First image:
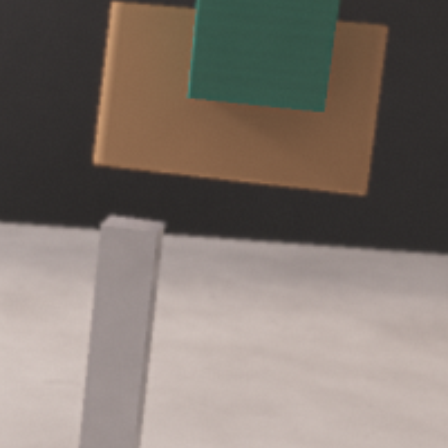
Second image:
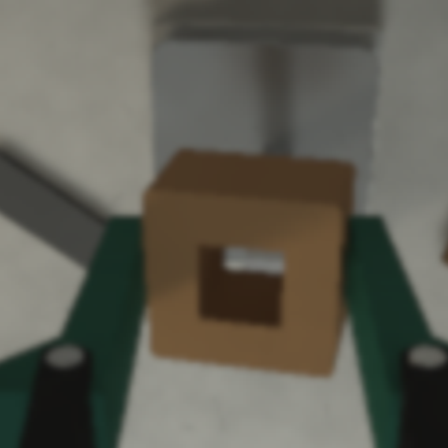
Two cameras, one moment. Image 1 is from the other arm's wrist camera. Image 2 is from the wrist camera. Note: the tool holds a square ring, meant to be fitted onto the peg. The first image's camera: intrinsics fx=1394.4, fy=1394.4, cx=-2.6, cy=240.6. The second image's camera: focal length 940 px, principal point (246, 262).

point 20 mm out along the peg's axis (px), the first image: (147, 83)
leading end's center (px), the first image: (233, 180)
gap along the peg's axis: 8.0 mm
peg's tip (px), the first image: (133, 223)
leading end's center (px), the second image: (263, 236)
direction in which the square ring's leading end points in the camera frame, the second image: [0.21, -0.45, 0.87]
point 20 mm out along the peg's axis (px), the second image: (258, 325)
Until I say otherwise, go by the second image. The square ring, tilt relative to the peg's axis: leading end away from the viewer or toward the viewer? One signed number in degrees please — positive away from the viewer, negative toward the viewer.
-1
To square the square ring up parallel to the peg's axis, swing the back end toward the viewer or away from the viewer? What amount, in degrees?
toward, 1 degree
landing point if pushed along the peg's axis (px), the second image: (265, 219)
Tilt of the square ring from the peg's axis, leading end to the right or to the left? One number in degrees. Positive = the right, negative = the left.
8
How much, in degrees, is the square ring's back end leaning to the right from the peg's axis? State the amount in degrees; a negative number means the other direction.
-8
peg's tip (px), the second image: (263, 276)
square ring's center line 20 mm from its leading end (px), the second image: (241, 284)
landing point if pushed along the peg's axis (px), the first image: (226, 235)
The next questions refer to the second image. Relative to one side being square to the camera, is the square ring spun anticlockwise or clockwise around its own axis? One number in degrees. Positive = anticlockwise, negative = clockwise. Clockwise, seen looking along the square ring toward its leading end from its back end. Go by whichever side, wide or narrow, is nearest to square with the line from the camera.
22
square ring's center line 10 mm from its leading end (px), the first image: (242, 108)
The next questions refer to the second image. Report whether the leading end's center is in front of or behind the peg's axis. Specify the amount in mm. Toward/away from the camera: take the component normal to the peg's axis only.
in front, 13.3 mm
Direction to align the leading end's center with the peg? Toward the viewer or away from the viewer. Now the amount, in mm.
away, 13.3 mm
